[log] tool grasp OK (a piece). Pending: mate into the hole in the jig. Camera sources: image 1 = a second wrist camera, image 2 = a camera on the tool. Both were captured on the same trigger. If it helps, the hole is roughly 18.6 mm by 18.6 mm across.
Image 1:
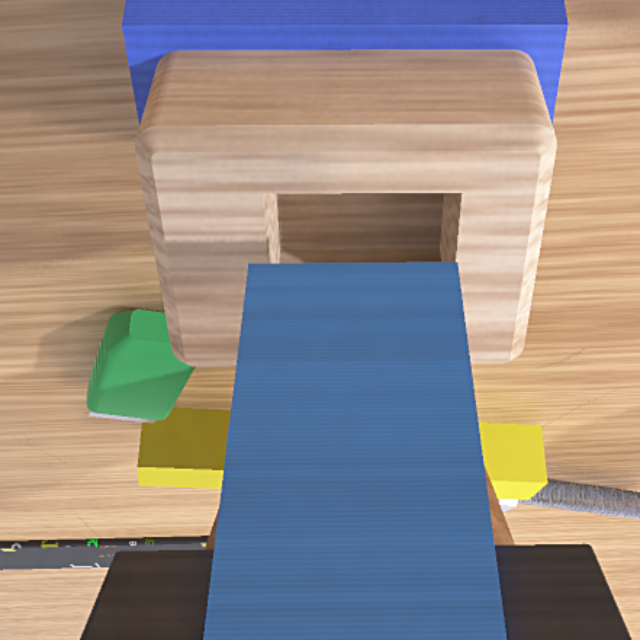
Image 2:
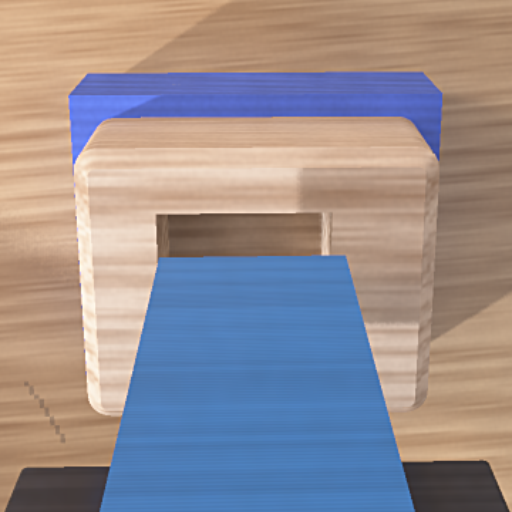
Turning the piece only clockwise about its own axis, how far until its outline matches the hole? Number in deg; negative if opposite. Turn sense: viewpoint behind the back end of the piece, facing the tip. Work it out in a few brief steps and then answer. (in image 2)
Across its tip, its midline runs from (168, 339) to (338, 337)
Matched to the hole, that would run from (168, 339) to (338, 337)
So it's rolled about 0°
Answer: 0

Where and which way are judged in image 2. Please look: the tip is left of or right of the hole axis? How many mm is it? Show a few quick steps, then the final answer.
Tip at (253, 338), hole at (244, 294)
Gap along the axis ≈ 9.4 mm
Pushed straight in, it lands at (253, 298)
Its miss has a component of 8.4 px right
Scale that way ≈ 9.25 px/mm
Offset = 8.4 / 9.25 = 0.9 mm
Answer: right, 0.9 mm

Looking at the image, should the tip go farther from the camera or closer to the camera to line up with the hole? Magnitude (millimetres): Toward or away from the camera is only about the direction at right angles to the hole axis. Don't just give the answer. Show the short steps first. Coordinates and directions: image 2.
Image 2: tip at (253, 338), hole at (244, 294)
Image 1: tip at (353, 331), hole at (362, 267)
Let g be the gap along the axis, d the offset away from image 2's camera, and s the offset to the right in image 2
s ≈ 0.9 mm
In image 2 it looks 4.3 mm out along the axis: 0.41 g + 0.91 d - 0.01 s = 4.3
In image 1 it looks 5.9 mm out along the axis: 0.67 g - 0.74 d - 0.02 s = 5.9
Solving: g = 9.4 mm, d = 0.5 mm
Answer: closer, 0.5 mm
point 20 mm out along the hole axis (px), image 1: (365, 427)
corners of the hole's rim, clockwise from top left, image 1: (262, 193), (462, 192), (449, 332), (273, 333)
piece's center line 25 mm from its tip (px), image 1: (355, 581)
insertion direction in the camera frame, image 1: [-0.02, -0.65, 0.76]
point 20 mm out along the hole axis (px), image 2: (243, 389)
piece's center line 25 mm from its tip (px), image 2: (256, 496)
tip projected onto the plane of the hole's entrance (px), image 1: (353, 263)
